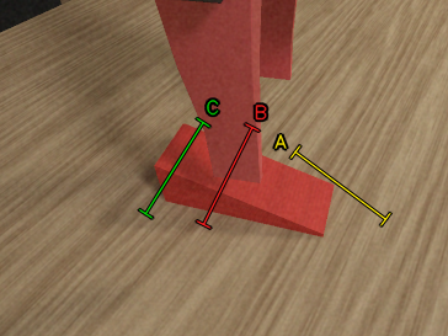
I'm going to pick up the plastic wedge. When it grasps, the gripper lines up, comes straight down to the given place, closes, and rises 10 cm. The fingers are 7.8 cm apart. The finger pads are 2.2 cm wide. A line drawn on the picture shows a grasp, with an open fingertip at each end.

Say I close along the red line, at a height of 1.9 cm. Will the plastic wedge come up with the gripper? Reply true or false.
true
